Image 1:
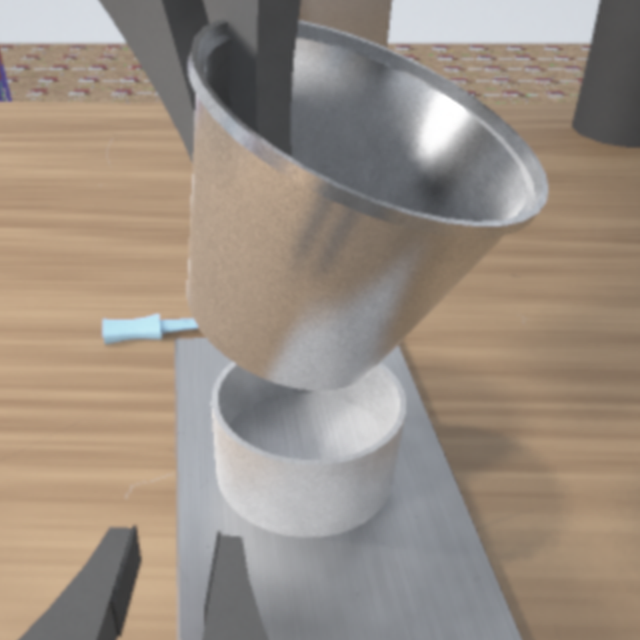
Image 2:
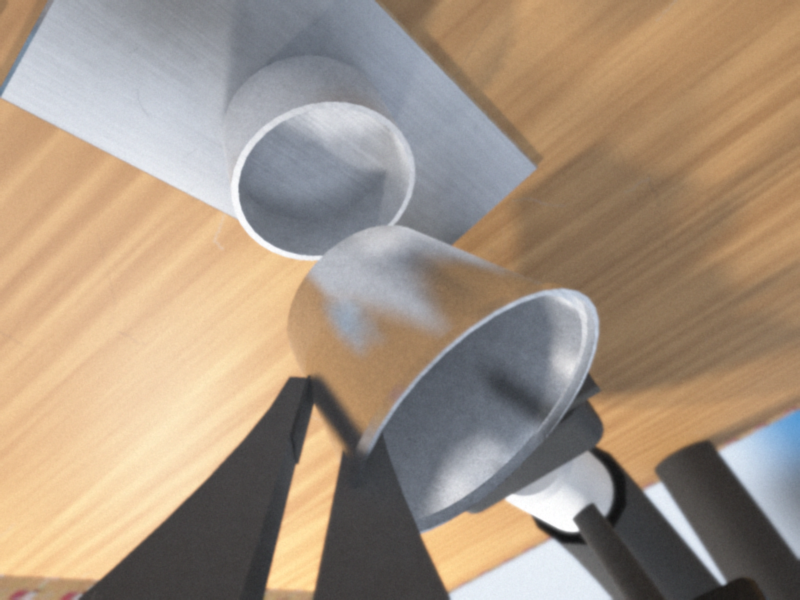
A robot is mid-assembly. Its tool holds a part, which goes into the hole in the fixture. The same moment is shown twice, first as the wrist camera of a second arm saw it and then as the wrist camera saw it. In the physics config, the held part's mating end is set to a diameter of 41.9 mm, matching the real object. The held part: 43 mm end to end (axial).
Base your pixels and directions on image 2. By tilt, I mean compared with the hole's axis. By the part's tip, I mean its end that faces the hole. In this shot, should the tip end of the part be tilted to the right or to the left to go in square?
It should be tilted to the right.

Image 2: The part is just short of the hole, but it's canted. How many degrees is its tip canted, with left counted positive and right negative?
+18.8°

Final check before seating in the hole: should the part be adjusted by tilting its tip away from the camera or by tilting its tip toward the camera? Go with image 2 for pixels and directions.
It should be adjusted by tilting its tip 2.8° toward the camera.

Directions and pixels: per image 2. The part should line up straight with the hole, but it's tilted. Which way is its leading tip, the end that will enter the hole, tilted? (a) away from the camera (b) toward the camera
a

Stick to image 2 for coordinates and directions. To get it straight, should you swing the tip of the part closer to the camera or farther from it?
closer

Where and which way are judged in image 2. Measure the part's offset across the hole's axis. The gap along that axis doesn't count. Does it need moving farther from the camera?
No.

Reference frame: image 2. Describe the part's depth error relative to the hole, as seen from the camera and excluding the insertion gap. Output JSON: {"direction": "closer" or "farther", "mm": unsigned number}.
{"direction": "farther", "mm": 12.4}
